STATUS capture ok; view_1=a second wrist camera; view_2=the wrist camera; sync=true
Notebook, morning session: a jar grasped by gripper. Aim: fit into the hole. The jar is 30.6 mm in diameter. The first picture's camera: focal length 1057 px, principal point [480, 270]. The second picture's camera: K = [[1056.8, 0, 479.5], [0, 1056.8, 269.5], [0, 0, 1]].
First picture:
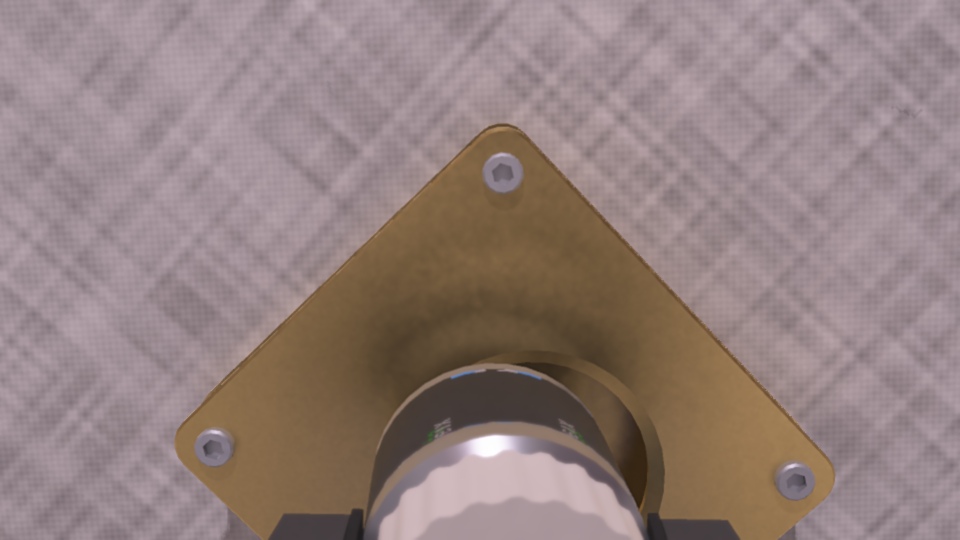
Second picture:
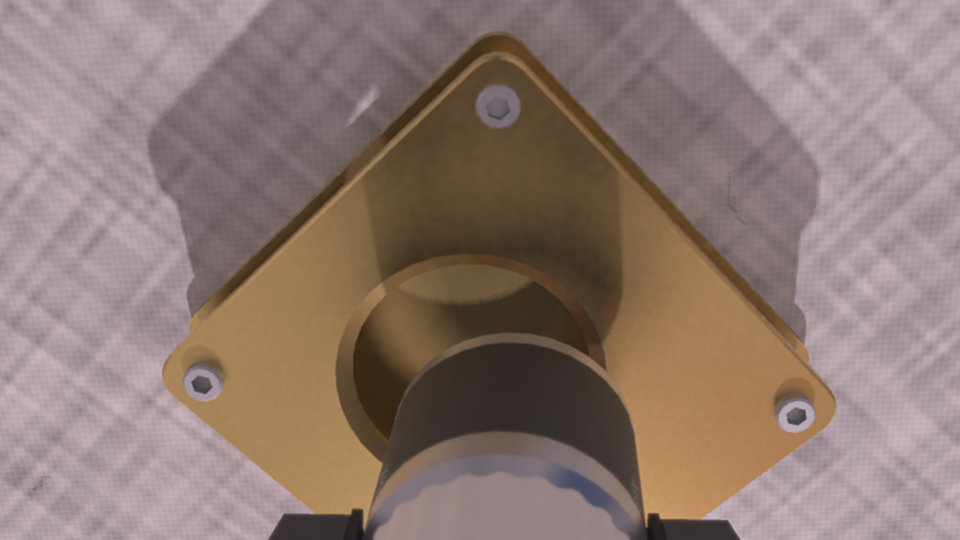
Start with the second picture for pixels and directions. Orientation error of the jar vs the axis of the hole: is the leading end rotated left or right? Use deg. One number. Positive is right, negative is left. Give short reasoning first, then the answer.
Leading end at [514, 432]
20 mm back along its center line: [507, 526]
If it were straight, that would be at [517, 526]
The difference has a component of 10.0 px left
At about 8.94 px/mm, that's 10.0 / 8.94 = 1.1 mm
Its tail end leans asin(1.1 / 20) = 3° that way, so its leading end points right
Final answer: +3
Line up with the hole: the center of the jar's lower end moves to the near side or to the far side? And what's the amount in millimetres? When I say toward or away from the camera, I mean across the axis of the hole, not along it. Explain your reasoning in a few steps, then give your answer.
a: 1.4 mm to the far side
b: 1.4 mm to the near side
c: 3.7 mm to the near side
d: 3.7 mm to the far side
The second picture: leading end at [514, 432], hole at [470, 379]
The first picture: leading end at [491, 472], hole at [532, 478]
Let g be the gap along the axis, d the offset away from the second picture's camera, and s the offset to the right in the second picture
s ≈ 5.8 mm
In the second picture it looks 6.5 mm out along the axis: 0.48 g + 0.88 d - 0.04 s = 6.5
In the first picture it looks -1.3 mm out along the axis: 0.37 g - 0.93 d - 0.1 s = -1.3
Solving: g = 7.3 mm, d = 3.7 mm
Final answer: c
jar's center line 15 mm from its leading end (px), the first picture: [498, 519]
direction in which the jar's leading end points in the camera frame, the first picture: [-0.04, -0.18, 0.98]
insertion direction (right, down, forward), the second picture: [0.01, -0.39, 0.92]
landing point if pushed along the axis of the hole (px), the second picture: [513, 403]
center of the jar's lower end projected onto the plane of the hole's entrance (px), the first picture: [491, 452]
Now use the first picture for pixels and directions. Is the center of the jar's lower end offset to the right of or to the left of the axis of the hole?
left
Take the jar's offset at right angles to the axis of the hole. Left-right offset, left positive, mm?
5.6 mm
